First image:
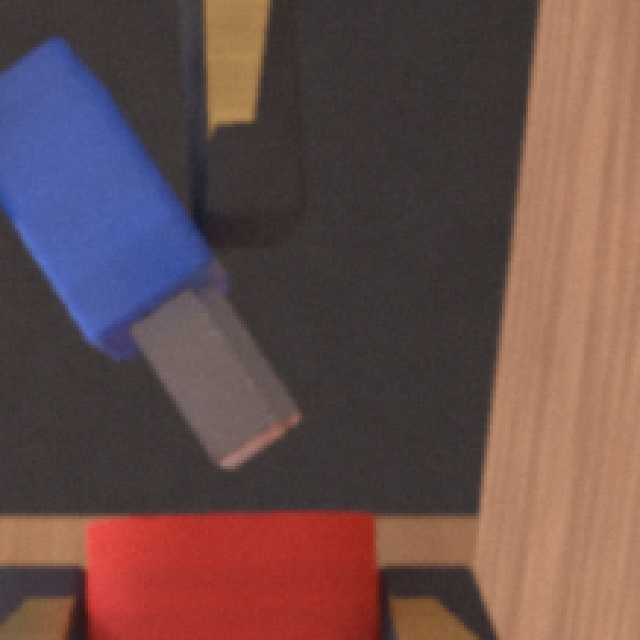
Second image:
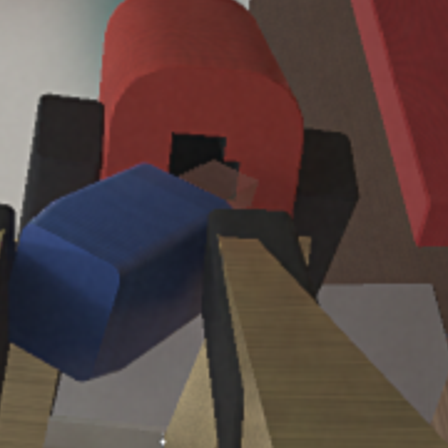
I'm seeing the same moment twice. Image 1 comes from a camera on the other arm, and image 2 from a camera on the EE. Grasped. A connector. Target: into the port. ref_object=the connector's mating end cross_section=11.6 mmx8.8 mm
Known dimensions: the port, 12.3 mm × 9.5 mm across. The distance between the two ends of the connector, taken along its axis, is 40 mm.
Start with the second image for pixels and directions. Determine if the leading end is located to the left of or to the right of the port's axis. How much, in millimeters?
2.7 mm right
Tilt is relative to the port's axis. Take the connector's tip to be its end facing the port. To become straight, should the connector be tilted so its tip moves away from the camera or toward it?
It should be tilted so its tip moves toward the camera.
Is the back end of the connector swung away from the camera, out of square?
No
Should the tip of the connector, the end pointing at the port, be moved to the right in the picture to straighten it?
No
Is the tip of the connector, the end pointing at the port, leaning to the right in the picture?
Yes
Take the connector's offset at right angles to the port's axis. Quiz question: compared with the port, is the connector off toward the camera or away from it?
Away from it
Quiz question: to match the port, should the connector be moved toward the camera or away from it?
Toward it
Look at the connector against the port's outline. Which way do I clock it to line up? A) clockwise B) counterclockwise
B
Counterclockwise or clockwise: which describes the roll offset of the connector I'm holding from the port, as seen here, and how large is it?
Clockwise, 11°.
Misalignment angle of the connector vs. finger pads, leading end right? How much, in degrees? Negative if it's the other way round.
29
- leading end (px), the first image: (252, 447)
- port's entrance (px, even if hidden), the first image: (217, 525)
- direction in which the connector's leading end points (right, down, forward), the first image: [0.54, 0.84, -0.05]
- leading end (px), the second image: (223, 209)
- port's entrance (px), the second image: (194, 177)
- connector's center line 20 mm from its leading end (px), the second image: (150, 250)
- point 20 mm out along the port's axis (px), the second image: (207, 237)
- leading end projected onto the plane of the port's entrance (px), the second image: (218, 189)
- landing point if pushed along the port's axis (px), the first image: (254, 523)
